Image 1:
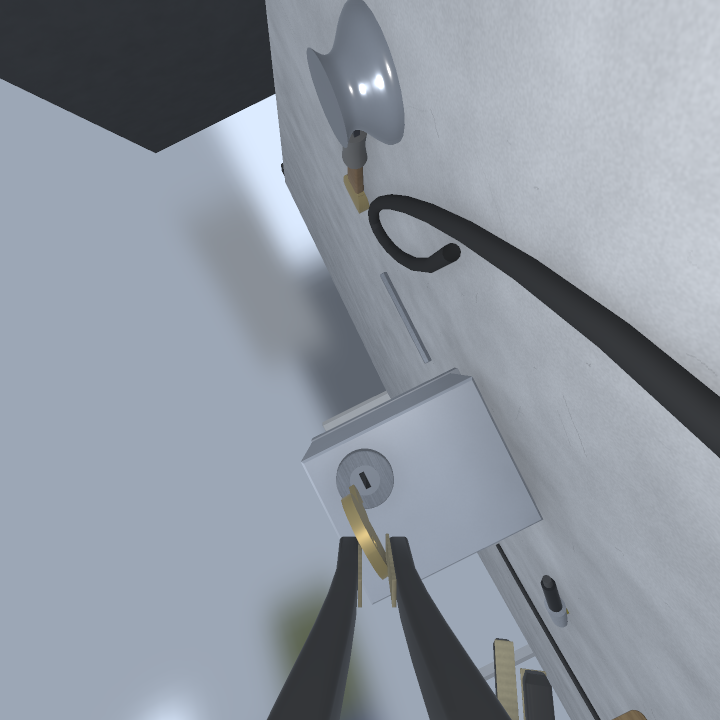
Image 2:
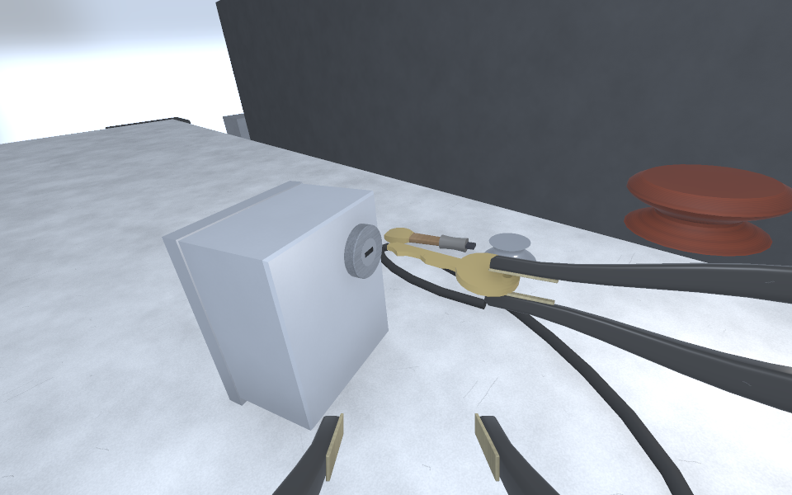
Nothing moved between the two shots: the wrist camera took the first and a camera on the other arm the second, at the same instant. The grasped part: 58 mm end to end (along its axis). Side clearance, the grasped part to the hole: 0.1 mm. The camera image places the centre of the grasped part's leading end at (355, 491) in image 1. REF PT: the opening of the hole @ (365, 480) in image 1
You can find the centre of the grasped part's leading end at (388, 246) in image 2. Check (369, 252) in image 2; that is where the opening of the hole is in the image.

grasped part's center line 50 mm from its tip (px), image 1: (368, 540)
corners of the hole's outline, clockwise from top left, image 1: (358, 473), (363, 471), (371, 486), (366, 489)
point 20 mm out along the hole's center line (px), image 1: (365, 495)
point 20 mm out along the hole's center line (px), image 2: (407, 259)
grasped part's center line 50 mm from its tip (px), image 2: (497, 276)
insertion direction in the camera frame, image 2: [-0.89, -0.16, 0.43]
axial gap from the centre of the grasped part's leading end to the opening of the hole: 10 mm
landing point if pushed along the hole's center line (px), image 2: (368, 243)
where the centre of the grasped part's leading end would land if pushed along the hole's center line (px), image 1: (355, 483)
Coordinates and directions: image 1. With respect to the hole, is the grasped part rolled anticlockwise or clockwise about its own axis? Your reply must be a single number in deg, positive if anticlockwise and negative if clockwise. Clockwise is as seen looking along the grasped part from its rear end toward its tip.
+3.1
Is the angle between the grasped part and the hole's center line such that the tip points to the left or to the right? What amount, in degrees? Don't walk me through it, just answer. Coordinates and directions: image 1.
left, 5.0 degrees
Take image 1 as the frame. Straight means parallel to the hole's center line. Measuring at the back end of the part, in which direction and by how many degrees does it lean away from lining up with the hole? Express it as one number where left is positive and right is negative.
-5.0°
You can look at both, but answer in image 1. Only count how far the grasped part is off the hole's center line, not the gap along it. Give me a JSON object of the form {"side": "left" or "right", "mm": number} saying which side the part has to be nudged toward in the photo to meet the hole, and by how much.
{"side": "right", "mm": 4}
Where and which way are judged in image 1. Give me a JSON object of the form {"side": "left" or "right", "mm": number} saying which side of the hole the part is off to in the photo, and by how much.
{"side": "left", "mm": 4}
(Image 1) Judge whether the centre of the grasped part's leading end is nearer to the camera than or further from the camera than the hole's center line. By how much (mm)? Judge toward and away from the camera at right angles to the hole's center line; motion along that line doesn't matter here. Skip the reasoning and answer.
further, 1 mm
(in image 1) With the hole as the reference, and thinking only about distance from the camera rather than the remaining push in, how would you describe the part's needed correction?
Closer to the camera
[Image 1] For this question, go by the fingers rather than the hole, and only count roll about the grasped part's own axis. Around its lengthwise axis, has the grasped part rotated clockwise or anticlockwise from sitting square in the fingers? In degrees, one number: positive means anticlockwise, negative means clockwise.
+29.7
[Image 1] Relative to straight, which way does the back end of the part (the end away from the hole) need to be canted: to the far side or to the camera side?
Far side
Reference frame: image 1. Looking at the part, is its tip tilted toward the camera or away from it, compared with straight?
away
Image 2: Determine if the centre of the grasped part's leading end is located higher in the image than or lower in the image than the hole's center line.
higher
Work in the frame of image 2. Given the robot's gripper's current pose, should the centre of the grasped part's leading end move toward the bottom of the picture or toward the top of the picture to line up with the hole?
down
